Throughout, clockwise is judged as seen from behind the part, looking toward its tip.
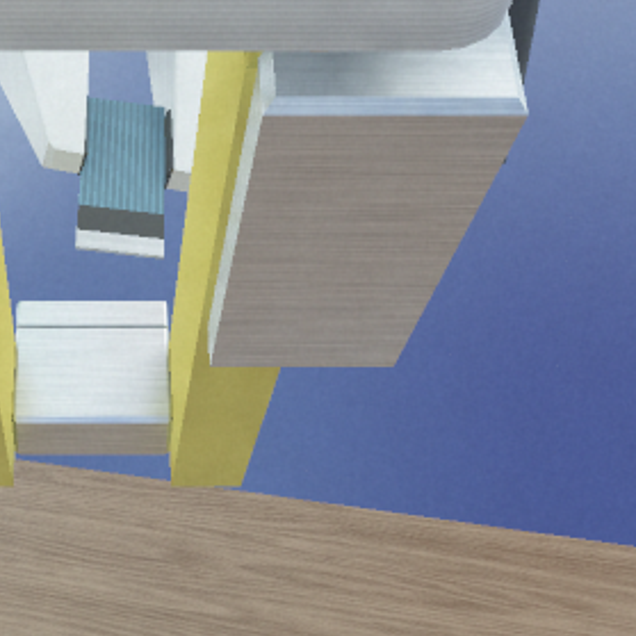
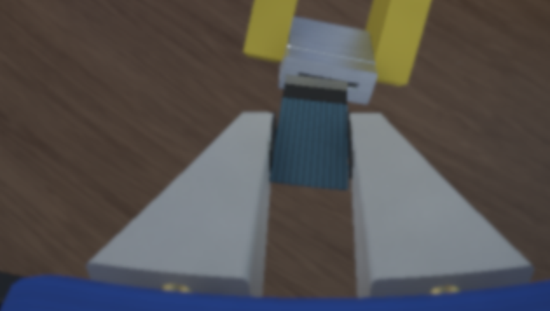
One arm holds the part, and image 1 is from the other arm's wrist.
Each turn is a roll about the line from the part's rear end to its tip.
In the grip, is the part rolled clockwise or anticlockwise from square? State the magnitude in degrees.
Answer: Clockwise, 6°
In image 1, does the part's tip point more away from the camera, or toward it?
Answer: Toward
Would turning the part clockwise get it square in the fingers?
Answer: No
